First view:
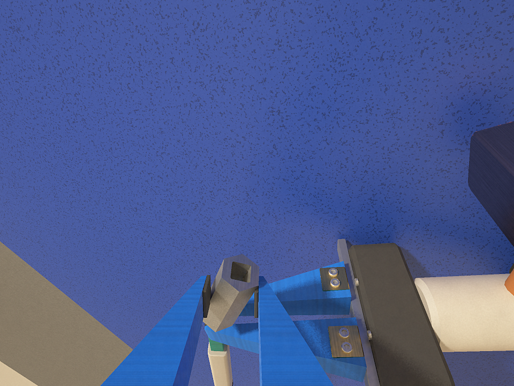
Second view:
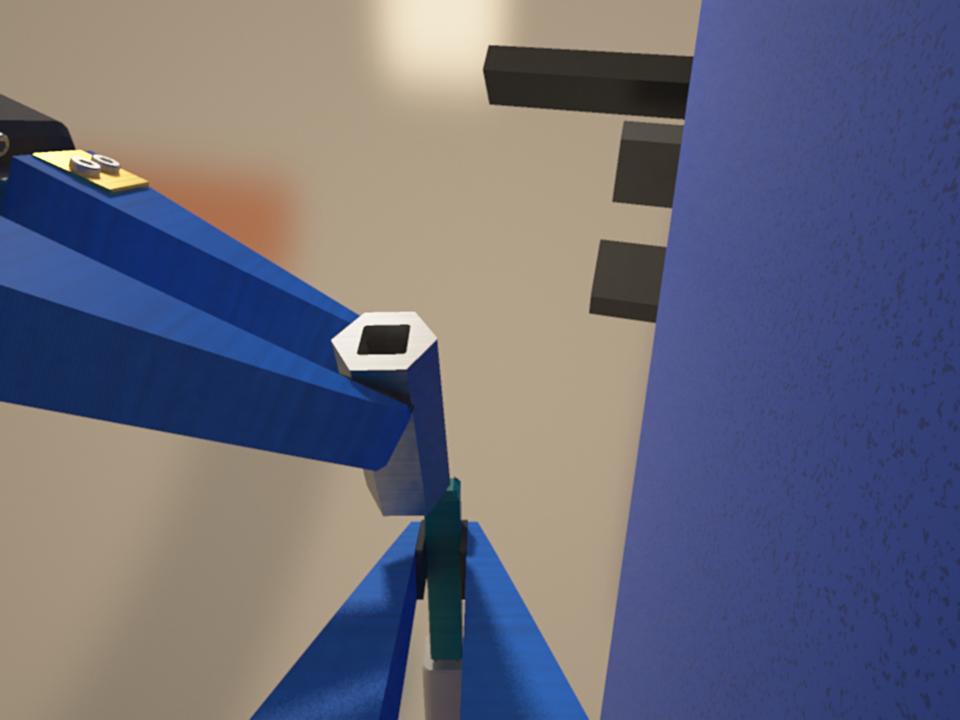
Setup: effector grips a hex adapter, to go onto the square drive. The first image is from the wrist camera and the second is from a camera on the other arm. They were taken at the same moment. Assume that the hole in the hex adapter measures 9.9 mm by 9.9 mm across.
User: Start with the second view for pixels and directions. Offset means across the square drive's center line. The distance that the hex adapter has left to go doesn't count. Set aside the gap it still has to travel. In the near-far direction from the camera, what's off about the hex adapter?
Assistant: It's too near the camera.
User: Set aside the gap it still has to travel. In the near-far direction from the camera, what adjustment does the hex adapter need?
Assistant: Move it farther from the camera.
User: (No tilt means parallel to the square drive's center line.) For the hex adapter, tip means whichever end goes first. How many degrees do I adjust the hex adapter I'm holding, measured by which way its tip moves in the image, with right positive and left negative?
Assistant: -3°
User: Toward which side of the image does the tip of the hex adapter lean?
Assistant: Right
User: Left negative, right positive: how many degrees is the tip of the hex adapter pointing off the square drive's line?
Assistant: 3°
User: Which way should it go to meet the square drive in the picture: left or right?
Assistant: Right
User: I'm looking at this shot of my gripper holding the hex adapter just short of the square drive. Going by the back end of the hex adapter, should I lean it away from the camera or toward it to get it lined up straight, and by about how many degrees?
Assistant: Away from the camera, 18°
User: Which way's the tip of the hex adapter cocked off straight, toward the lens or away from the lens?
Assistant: Away
